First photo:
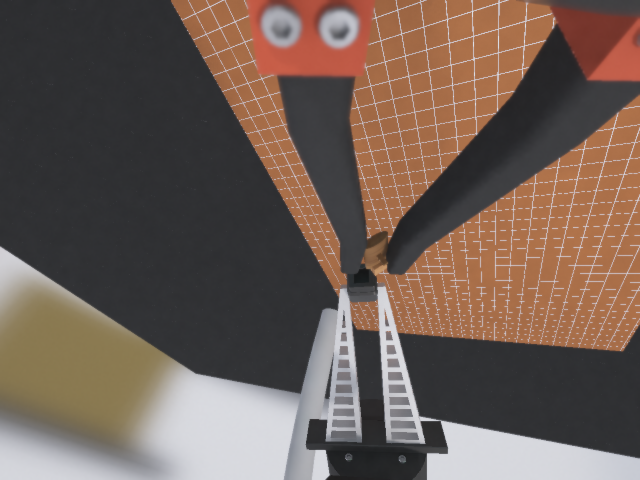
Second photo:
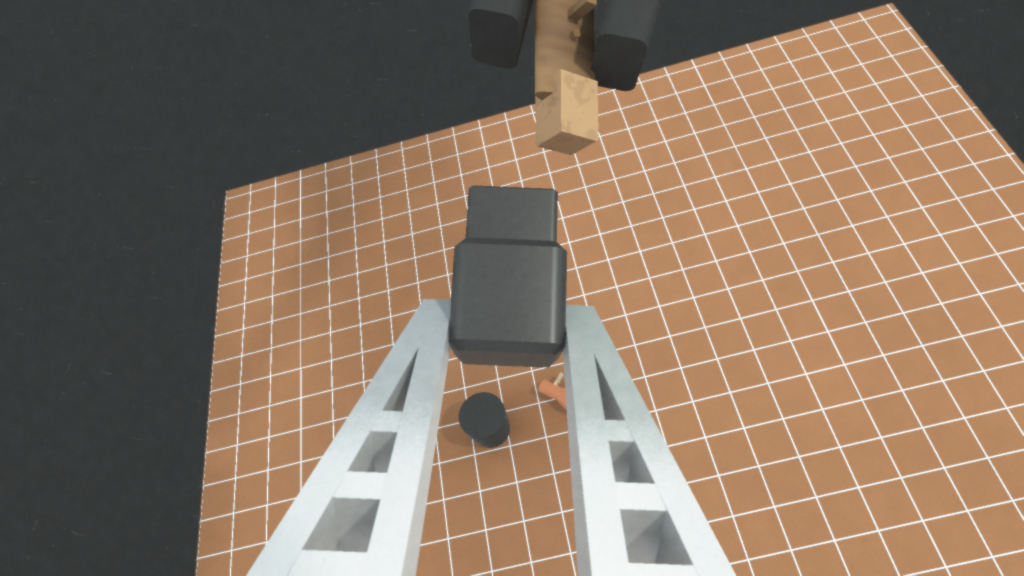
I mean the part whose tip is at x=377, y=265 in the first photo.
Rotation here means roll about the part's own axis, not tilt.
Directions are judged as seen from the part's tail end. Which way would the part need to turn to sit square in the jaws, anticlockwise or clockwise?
Clockwise
